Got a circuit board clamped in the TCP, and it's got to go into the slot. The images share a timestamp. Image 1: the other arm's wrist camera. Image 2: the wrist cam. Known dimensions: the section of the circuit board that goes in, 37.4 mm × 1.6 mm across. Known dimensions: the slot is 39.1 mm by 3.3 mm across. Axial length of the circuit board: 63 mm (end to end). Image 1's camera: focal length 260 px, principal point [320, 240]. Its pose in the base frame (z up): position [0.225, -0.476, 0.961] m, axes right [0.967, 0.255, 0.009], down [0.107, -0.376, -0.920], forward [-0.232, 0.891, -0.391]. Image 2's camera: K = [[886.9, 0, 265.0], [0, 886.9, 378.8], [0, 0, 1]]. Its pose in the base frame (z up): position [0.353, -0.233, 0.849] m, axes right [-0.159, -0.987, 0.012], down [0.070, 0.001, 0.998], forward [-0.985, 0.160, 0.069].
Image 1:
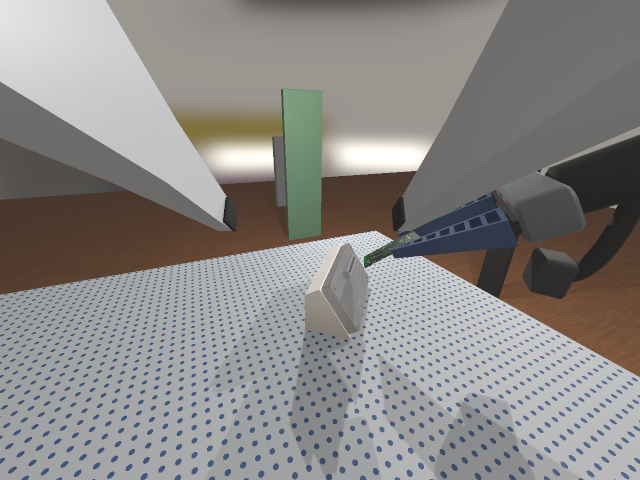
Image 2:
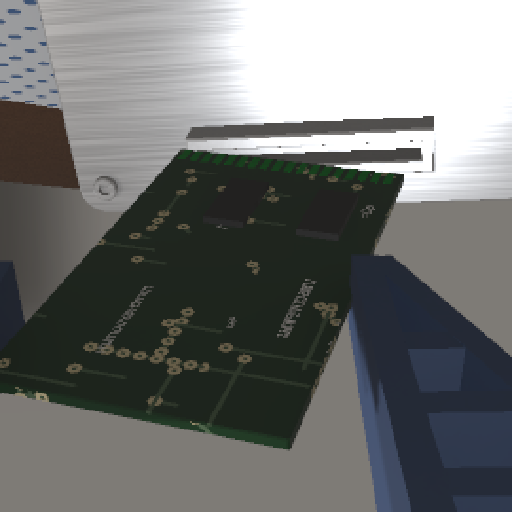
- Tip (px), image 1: [364, 262]
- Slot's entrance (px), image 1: [352, 264]
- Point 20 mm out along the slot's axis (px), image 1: [368, 257]
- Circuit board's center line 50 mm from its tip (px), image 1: [405, 240]
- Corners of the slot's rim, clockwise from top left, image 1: [354, 255], [355, 257], [350, 273], [348, 271]
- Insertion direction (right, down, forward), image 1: [-0.83, 0.40, 0.40]
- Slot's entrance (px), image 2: [308, 155]
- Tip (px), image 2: [289, 165]
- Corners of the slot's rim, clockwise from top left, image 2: [199, 151], [421, 142], [421, 160], [201, 169]
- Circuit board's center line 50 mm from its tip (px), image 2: [172, 343]
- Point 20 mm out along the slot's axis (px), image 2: [297, 204]
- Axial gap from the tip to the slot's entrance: 13 mm
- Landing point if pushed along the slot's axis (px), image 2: [297, 135]
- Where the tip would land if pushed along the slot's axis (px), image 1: [354, 266]
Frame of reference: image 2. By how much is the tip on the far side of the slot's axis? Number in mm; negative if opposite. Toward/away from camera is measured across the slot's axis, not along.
-3
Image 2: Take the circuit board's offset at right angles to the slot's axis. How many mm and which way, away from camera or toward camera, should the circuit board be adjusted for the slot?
3 mm away from the camera.
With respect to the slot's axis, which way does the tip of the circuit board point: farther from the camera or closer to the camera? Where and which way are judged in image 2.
Closer
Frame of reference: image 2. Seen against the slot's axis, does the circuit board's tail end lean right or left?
Left
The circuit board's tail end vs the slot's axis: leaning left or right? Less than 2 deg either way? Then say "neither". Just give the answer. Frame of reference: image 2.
Left
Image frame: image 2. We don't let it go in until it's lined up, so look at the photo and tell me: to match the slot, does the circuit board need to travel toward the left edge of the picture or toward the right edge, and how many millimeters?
Toward the right edge, 3 mm
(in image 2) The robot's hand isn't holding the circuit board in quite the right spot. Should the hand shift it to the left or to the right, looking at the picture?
It should shift it to the right.
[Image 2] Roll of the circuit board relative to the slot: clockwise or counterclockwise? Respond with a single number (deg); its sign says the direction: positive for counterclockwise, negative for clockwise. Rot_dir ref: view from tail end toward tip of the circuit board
-5
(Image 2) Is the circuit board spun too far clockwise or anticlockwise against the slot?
clockwise
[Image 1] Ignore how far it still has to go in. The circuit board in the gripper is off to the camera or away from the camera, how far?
Away from the camera, 3 mm.
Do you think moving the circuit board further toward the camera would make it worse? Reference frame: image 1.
No
